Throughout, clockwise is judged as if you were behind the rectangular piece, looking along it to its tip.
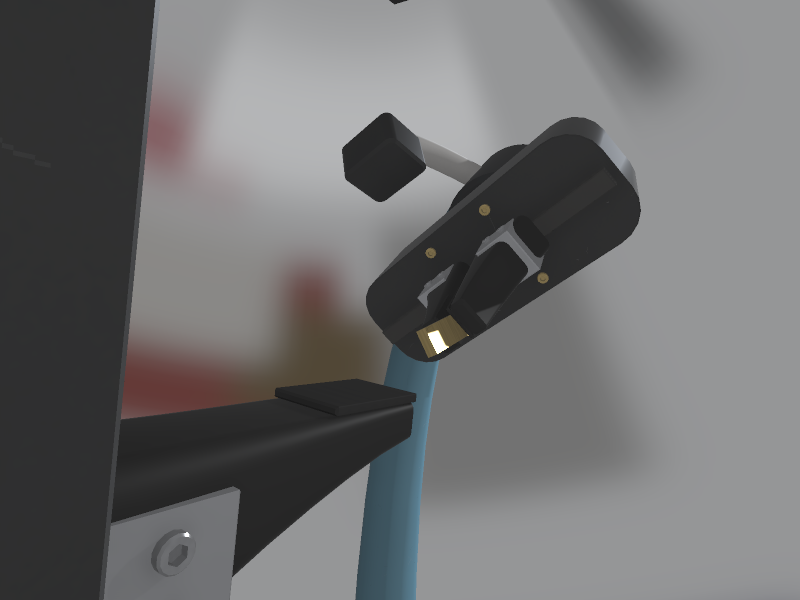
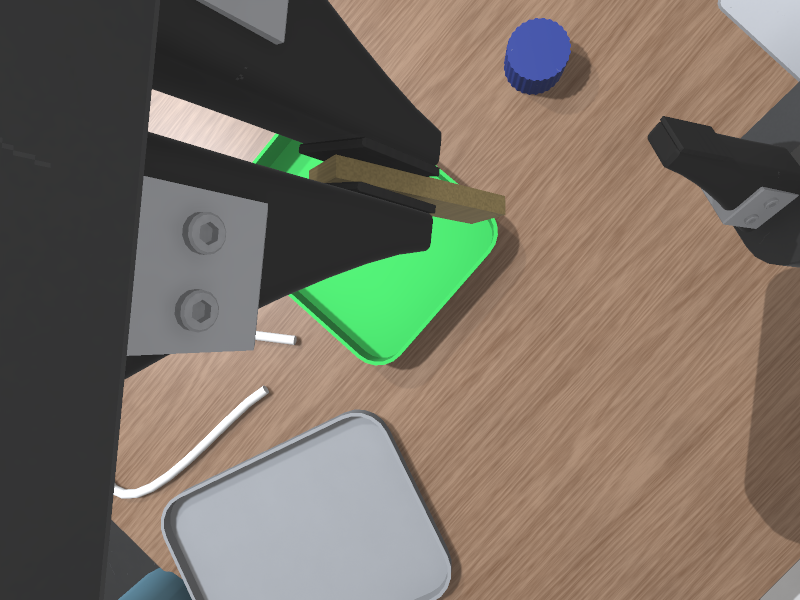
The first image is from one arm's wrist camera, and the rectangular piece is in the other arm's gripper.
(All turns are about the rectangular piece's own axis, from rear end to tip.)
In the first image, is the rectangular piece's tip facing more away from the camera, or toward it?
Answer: toward

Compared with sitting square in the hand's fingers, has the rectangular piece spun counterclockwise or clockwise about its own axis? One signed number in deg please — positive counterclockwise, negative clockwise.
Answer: 9

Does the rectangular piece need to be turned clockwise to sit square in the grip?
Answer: yes
